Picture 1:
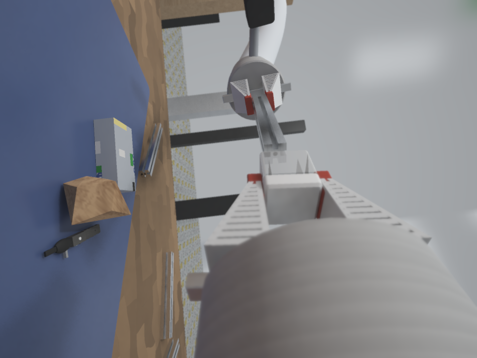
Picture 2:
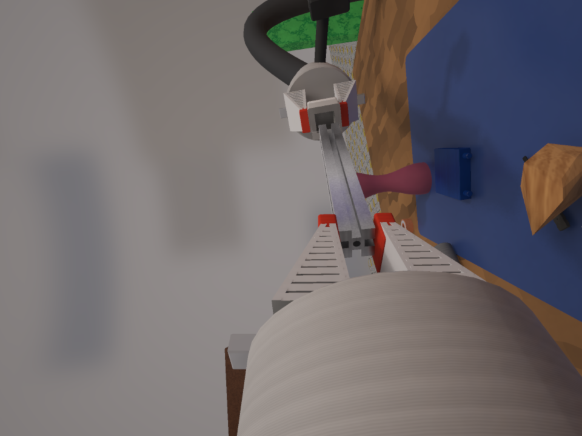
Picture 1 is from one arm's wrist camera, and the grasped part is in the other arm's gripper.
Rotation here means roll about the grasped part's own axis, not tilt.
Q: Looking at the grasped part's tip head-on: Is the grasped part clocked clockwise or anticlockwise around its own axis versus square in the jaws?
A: Clockwise

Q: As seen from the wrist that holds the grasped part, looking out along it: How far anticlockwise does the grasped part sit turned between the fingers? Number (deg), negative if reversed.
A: +5
